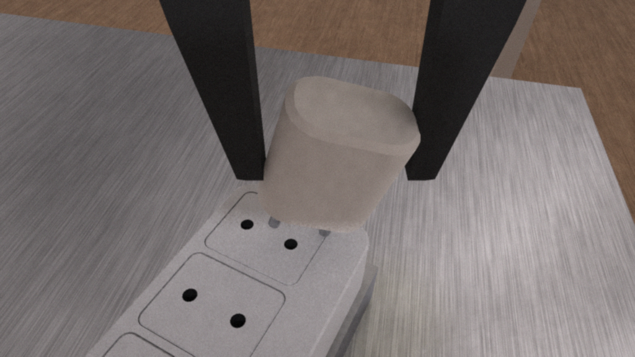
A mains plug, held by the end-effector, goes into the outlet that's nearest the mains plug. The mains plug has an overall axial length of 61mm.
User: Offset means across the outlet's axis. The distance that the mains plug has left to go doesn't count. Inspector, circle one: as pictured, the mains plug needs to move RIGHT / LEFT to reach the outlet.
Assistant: Left
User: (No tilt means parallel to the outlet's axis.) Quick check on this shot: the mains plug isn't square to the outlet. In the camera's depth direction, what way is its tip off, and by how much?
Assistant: Away from the camera, 8°
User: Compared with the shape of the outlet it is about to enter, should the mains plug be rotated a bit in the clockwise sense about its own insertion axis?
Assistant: Yes
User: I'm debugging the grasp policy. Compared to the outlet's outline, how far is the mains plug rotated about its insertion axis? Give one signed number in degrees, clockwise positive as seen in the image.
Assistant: -27°
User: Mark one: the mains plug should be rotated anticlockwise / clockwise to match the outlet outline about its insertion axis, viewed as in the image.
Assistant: clockwise
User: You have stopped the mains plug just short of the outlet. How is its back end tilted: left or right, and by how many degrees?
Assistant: Right, 14°
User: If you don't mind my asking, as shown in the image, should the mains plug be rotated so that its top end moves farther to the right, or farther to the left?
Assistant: Its top end should move 14° farther to the left.
